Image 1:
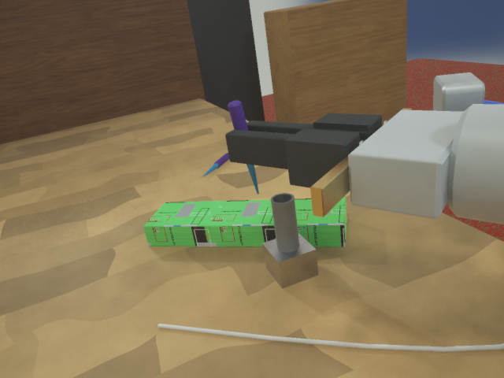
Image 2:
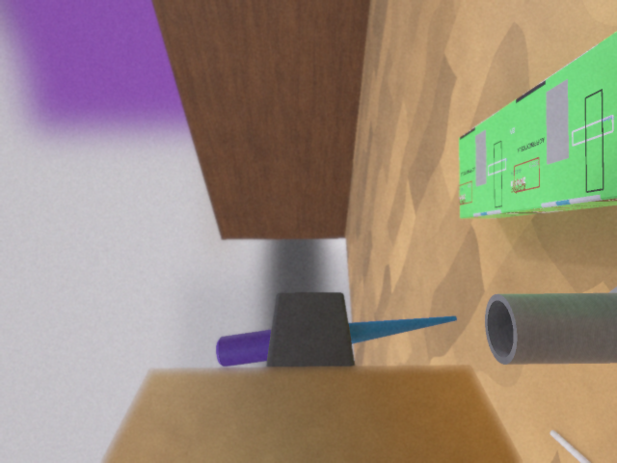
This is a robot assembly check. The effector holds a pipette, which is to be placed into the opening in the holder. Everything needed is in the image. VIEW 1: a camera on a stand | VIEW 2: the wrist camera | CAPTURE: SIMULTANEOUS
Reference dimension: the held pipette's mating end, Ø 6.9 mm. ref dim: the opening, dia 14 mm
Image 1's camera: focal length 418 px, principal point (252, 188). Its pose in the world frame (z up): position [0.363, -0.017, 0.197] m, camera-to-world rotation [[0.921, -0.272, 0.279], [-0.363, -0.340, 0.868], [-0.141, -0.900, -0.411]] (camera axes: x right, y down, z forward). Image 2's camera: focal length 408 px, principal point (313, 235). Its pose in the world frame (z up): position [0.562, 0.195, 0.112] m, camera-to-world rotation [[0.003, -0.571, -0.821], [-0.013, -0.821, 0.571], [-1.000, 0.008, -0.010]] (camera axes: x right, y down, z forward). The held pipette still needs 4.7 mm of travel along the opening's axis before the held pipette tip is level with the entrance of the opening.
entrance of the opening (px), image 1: (282, 198)
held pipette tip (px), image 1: (258, 193)
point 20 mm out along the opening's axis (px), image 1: (279, 172)
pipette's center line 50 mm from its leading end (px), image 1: (241, 131)
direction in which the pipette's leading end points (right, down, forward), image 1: [0.22, 0.83, 0.52]
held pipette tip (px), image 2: (456, 318)
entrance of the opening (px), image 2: (499, 328)
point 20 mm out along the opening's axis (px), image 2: (419, 329)
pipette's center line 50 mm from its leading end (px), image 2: (287, 342)
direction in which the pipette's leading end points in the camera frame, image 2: [0.99, -0.15, -0.04]
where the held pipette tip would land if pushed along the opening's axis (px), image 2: (472, 318)
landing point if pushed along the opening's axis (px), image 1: (258, 199)
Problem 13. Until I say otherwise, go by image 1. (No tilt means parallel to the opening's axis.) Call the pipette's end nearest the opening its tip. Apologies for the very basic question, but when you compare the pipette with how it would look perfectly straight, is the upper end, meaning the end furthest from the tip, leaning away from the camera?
No
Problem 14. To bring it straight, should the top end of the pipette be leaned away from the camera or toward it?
Lean it 7 degrees away from the camera.
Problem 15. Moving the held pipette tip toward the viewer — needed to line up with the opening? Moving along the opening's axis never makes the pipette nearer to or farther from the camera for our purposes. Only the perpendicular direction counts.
yes
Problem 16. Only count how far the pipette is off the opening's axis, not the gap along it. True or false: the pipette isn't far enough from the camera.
False
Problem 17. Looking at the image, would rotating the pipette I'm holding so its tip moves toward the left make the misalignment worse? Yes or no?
No
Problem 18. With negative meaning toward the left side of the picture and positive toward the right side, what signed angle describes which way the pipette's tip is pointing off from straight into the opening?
+5°
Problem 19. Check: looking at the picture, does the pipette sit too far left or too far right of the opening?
Too far left
